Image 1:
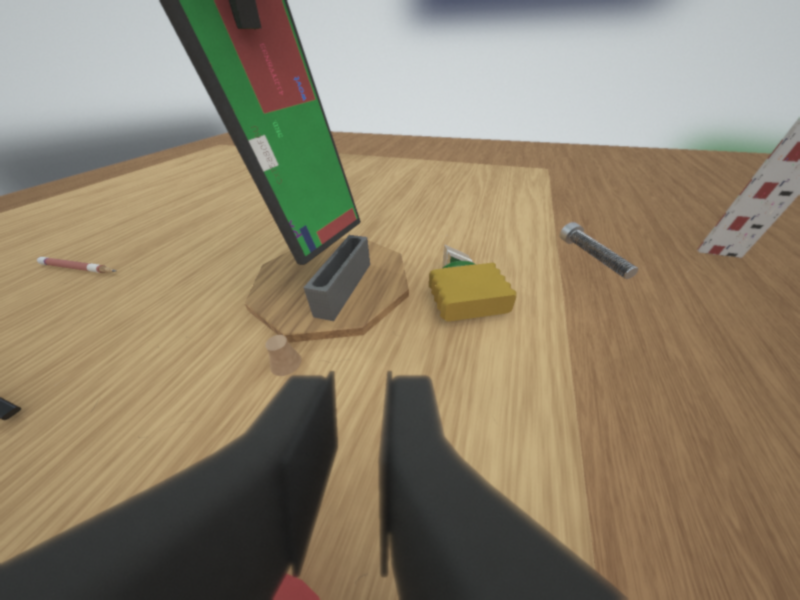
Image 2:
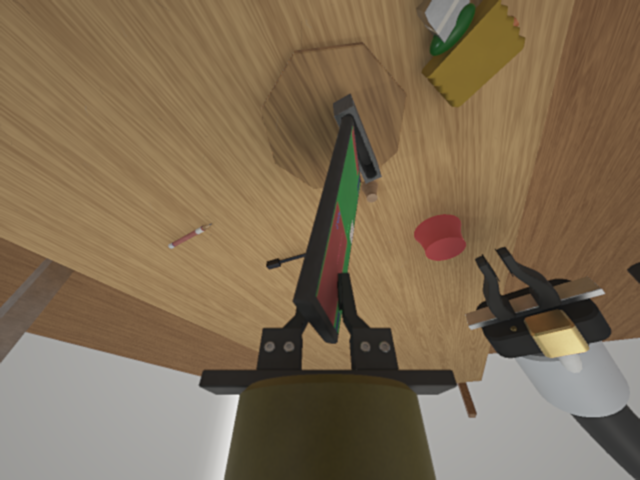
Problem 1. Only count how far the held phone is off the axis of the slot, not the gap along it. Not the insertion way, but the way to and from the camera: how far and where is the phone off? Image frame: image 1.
7.8 mm too far from the camera
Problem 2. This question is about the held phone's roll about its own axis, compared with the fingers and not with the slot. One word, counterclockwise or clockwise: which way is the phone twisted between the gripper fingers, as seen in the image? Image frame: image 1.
counterclockwise
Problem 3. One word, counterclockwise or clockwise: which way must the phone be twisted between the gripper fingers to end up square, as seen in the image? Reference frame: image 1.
clockwise
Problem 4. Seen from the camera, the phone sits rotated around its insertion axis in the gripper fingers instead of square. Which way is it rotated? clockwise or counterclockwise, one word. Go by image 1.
counterclockwise
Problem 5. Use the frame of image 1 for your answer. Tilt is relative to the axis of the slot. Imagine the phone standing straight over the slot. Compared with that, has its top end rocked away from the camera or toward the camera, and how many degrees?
Away from the camera, 7 degrees.
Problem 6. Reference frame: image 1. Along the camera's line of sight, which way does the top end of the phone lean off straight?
Away from the camera
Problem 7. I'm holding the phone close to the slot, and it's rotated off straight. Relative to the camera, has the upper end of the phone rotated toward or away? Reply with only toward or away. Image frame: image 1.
away
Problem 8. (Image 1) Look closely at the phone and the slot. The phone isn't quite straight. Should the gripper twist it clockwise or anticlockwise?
anticlockwise
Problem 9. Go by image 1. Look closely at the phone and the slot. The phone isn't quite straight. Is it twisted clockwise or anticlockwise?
clockwise
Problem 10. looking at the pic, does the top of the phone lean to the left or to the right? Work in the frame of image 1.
left
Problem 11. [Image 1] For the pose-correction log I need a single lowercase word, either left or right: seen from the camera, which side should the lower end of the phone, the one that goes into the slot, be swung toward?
left
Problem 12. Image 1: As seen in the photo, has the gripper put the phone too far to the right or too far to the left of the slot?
It has put it too far to the left.
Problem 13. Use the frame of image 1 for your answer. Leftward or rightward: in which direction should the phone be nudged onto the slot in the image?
Rightward
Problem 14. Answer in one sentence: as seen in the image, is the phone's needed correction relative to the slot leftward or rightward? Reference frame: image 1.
Its needed correction is rightward.
